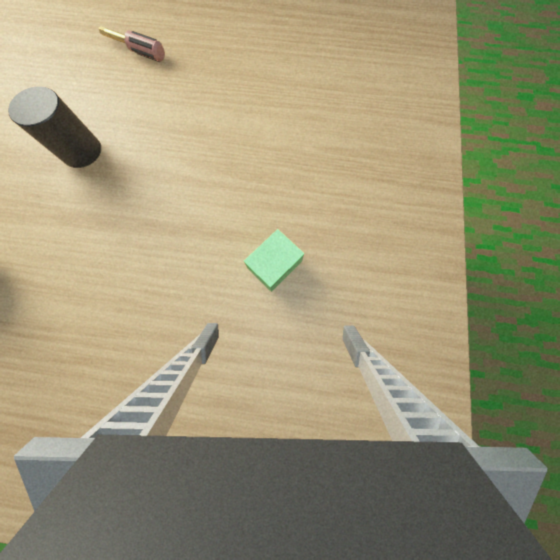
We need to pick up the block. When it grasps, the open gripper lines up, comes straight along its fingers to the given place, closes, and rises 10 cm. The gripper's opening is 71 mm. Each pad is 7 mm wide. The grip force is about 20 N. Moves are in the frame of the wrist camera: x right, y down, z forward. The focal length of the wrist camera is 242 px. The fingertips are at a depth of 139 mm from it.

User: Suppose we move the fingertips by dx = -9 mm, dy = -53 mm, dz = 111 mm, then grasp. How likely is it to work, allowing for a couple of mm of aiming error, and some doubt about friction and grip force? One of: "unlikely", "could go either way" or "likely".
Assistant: likely

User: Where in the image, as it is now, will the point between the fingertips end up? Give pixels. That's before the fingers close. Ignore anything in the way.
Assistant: (272, 257)
